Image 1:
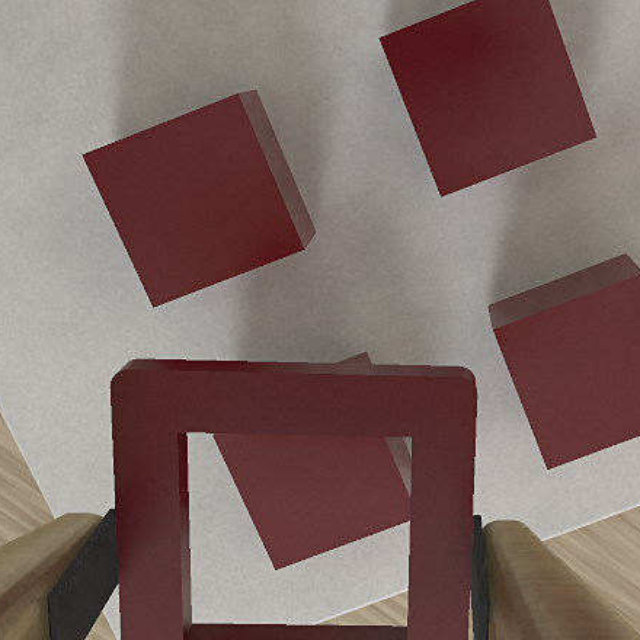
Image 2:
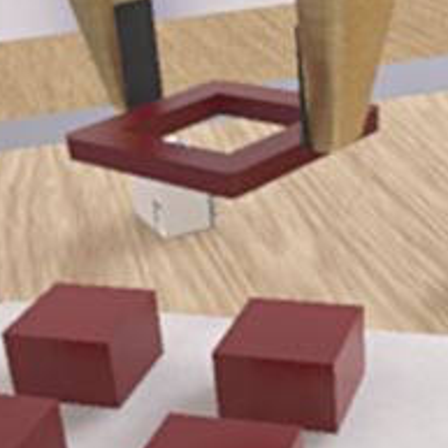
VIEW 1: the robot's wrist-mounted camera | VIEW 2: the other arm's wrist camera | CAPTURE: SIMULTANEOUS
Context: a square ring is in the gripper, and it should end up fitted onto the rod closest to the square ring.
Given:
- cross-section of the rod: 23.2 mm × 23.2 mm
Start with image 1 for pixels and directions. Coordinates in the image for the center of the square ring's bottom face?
x=300, y=525
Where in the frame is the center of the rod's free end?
x=316, y=477
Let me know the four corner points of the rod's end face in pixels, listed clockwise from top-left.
x=212, y=435, x=360, y=379, x=418, y=517, x=275, y=570
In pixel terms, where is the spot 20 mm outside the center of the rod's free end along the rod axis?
x=300, y=537
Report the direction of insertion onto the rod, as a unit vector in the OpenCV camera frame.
[-0.03, -0.22, 0.97]
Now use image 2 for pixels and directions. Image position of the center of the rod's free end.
x=289, y=328
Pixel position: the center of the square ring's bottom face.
x=225, y=144
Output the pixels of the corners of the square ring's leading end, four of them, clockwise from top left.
x=64, y=160, x=218, y=101, x=384, y=129, x=233, y=202
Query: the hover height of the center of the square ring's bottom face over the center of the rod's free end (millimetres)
38.4
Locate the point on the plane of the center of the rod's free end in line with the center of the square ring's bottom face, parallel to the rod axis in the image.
x=243, y=347
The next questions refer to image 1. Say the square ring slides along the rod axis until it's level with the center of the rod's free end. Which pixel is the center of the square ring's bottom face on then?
x=333, y=409
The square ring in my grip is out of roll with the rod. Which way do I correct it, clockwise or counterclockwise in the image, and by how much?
Counterclockwise, by 23°.
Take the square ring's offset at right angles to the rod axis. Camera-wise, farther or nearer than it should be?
Nearer
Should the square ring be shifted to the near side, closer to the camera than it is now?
No
